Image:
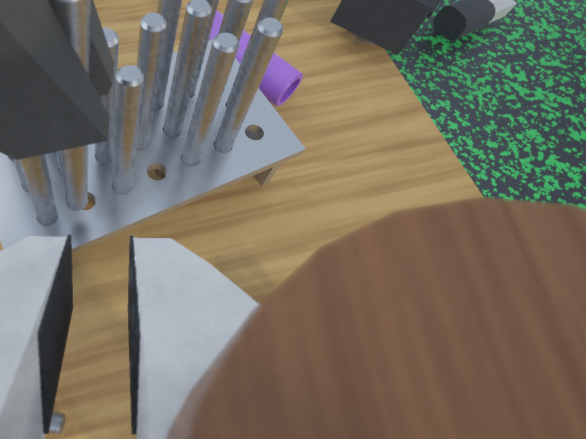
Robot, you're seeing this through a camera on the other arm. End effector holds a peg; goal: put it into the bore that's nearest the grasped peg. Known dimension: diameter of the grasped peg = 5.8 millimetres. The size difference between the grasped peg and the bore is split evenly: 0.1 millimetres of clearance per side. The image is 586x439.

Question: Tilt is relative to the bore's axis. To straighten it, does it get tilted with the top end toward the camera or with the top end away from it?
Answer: Top away

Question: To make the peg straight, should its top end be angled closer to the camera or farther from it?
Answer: It should be angled farther from the camera.

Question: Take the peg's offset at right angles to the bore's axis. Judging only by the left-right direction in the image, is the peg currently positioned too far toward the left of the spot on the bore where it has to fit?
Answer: Yes

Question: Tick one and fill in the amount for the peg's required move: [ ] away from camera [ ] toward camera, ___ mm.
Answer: Away from camera, 5 mm

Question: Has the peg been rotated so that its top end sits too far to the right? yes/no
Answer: yes
